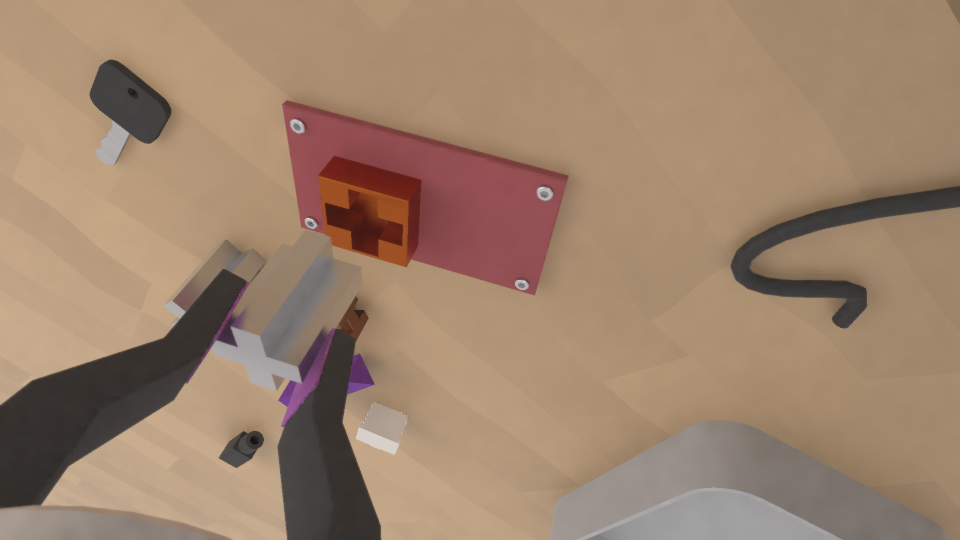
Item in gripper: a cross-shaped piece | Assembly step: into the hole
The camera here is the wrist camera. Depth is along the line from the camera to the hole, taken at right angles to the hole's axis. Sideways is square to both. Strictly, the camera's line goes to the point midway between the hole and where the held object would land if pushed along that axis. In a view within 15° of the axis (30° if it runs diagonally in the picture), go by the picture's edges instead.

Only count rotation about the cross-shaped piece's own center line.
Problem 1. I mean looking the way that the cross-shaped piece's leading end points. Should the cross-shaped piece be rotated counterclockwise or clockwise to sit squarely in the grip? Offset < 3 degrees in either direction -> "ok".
clockwise
